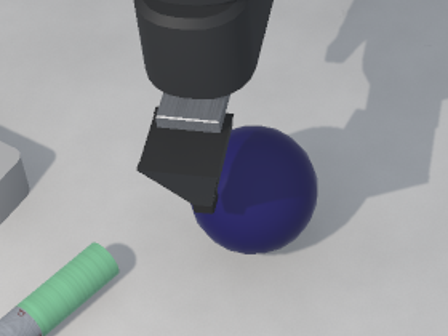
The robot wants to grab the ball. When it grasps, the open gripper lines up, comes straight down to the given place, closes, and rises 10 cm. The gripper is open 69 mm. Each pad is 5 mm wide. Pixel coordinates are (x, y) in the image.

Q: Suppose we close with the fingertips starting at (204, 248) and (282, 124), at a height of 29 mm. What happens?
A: It's held firmly, and lifts cleanly.
